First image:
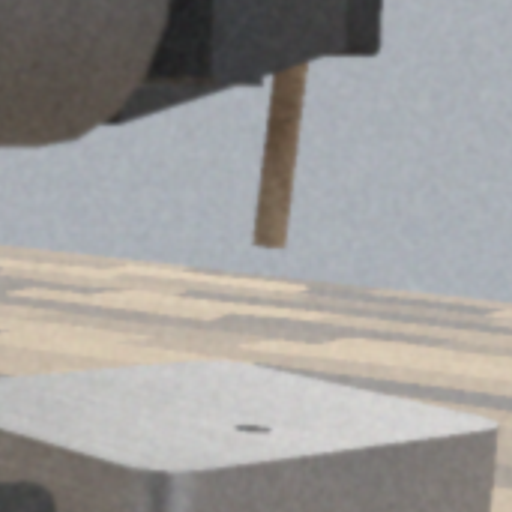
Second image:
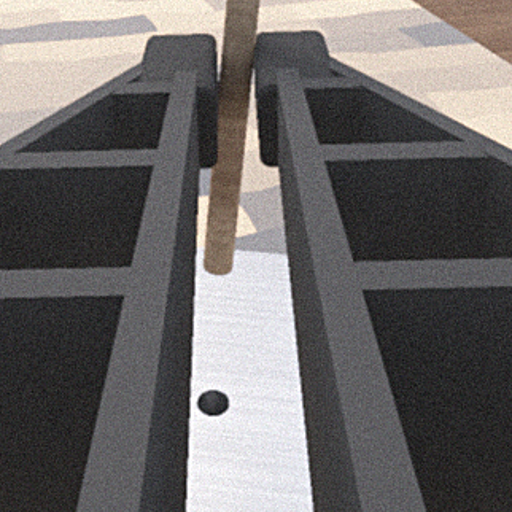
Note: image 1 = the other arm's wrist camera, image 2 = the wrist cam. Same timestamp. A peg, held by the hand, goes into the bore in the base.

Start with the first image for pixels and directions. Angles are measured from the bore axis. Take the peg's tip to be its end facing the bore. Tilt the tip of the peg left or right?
Right
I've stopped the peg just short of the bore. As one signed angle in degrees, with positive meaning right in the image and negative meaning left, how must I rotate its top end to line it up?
-3°
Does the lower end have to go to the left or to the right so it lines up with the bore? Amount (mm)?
0.5 mm left
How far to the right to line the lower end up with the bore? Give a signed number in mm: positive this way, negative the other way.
-0.5
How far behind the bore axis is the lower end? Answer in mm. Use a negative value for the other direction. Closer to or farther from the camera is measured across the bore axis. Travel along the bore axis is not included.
0.2
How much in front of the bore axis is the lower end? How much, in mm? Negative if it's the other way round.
-0.2
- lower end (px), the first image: (268, 245)
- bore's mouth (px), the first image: (252, 428)
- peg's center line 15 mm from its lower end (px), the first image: (283, 124)
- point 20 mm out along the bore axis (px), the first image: (263, 268)
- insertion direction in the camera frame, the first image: [-0.07, 0.99, 0.12]
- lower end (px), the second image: (217, 265)
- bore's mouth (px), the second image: (213, 402)
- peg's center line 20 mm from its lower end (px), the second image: (230, 134)
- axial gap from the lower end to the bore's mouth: 22.8 mm
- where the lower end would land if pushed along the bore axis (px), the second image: (215, 400)
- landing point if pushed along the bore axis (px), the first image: (256, 428)
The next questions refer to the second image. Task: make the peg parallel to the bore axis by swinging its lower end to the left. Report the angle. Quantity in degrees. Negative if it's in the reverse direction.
-4
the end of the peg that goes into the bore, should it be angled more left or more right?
right
